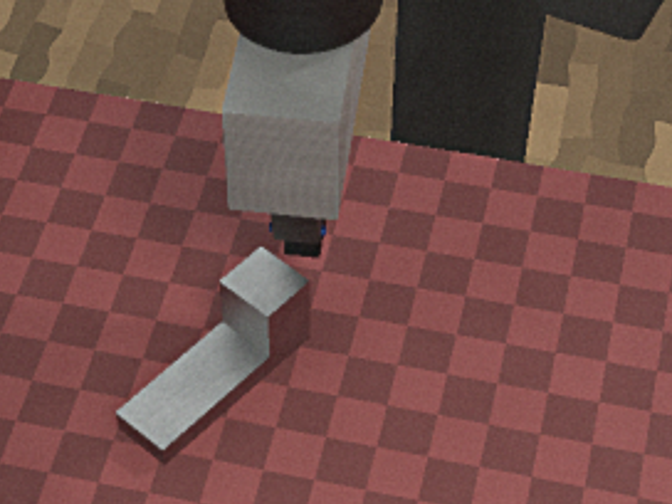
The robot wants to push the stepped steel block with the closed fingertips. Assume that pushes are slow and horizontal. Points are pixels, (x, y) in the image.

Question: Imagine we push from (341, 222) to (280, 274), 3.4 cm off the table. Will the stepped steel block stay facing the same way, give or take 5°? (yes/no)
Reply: yes
